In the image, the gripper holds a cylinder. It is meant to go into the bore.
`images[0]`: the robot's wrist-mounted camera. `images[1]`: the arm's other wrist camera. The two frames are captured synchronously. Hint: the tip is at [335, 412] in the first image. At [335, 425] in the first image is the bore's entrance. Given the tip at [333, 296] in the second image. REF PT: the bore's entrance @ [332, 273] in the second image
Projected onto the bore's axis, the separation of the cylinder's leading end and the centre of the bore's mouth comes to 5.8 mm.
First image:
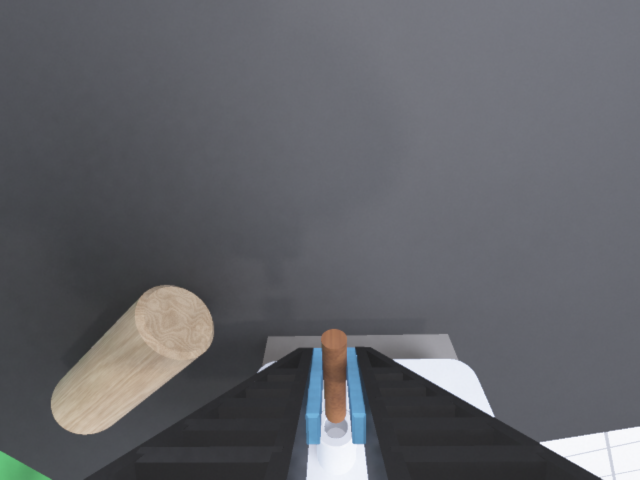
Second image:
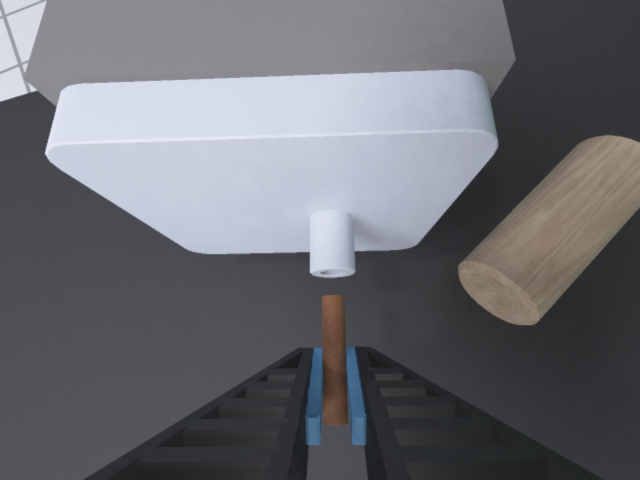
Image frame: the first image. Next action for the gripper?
It's lined up and straight, so slide it straight in.
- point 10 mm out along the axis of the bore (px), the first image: [335, 404]
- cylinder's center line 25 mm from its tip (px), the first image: [334, 348]
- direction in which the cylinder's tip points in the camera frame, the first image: [0.03, 0.84, 0.54]
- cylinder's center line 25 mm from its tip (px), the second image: [335, 406]
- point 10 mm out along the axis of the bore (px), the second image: [333, 313]
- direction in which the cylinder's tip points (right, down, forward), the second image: [-0.01, -0.96, 0.28]
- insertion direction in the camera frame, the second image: [-0.01, -0.96, 0.28]
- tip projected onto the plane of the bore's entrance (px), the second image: [332, 273]
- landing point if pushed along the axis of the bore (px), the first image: [335, 424]
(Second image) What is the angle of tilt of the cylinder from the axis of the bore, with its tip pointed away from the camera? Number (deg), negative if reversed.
0
